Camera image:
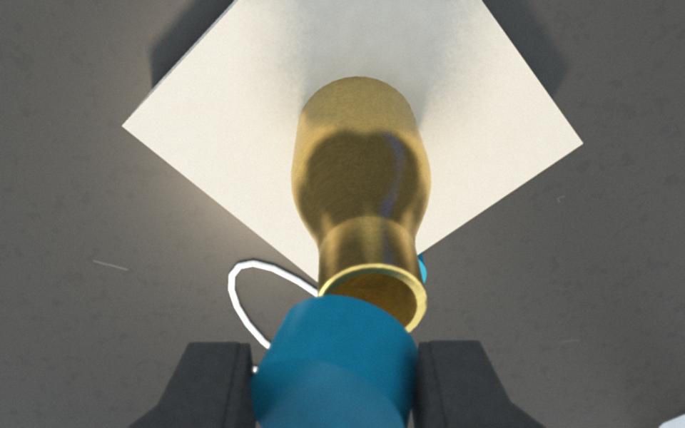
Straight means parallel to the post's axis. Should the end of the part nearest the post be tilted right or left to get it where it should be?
left
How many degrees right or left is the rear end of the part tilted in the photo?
16.6° left.
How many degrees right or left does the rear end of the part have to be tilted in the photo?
16.6° right.
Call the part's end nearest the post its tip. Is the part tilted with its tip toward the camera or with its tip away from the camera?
It's tilted 2.6° with its tip away from the camera.
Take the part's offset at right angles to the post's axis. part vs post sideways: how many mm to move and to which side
5.5 mm, right
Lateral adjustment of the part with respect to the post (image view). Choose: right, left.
Right
